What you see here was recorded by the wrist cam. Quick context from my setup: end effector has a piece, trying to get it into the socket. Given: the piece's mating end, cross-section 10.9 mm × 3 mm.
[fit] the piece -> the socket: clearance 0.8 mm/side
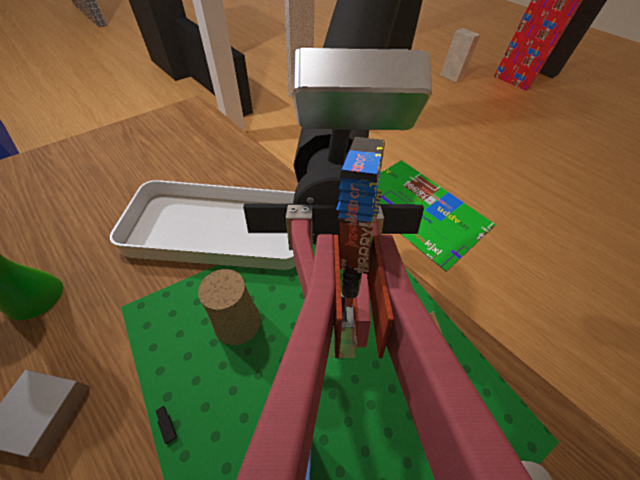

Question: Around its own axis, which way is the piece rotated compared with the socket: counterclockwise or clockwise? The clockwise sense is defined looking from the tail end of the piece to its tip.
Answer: Clockwise
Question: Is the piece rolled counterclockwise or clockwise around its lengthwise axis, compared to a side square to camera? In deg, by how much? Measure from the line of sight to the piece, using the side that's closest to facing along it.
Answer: Clockwise, 5°
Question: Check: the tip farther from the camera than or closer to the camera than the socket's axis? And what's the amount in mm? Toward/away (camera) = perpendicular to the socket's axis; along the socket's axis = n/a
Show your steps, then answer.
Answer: Tip at (350, 297), socket at (340, 308)
Gap along the axis ≈ 10.0 mm
Pushed straight in, it lands at (349, 311)
Its miss has a component of 1.8 px closer to the camera
Scale that way ≈ 1.91 px/mm
Offset = 1.8 / 1.91 = 0.9 mm
Answer: Closer, 0.9 mm
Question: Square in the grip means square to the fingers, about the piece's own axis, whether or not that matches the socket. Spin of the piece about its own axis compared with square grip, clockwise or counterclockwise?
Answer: Clockwise
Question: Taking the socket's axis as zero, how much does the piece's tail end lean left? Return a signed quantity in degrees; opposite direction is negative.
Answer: 0
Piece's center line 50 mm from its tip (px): (360, 194)
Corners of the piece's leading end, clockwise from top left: (349, 286), (355, 288), (351, 307), (344, 306)
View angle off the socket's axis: 36°
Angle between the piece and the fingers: 90°
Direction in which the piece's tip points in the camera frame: [-0.01, 0.75, 0.67]
